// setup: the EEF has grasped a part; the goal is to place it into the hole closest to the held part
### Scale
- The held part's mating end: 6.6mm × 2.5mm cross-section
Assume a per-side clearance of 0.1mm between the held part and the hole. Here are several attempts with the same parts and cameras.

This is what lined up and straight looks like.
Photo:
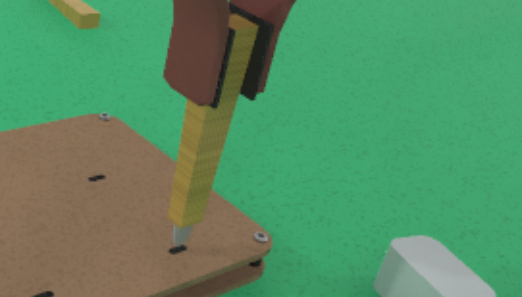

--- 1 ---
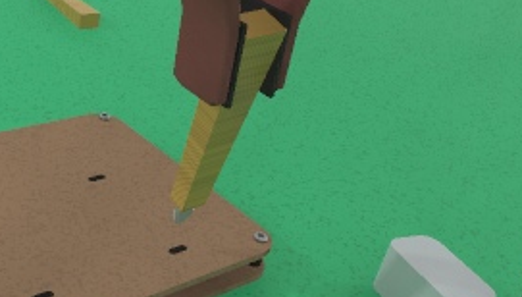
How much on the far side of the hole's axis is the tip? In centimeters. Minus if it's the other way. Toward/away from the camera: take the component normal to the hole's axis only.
0.00
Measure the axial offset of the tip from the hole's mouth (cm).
0.99

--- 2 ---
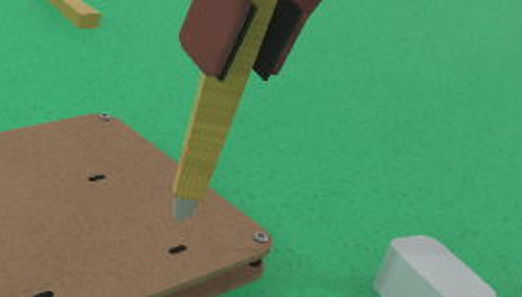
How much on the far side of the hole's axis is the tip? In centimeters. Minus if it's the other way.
+0.12
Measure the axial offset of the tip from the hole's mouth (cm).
1.00

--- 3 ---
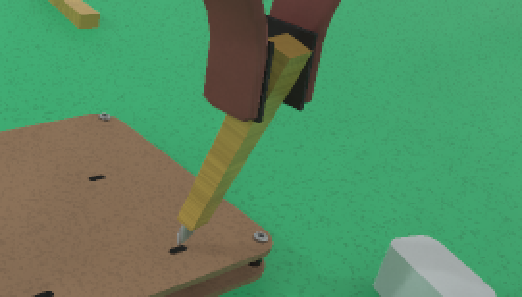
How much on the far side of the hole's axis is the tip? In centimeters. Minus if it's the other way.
+0.18
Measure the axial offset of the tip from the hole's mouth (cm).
0.14

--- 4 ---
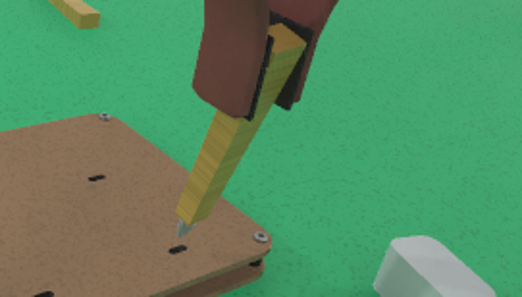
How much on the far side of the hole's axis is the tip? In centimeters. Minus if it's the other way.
-0.19
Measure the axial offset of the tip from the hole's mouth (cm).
0.66

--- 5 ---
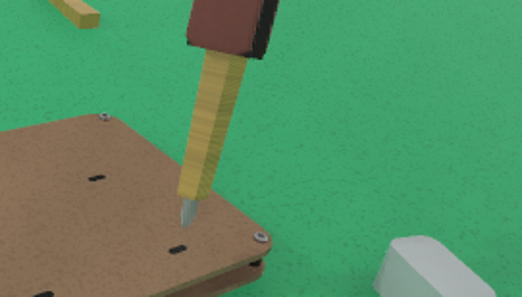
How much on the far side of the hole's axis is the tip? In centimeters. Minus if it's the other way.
-0.29
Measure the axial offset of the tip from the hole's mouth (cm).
1.06
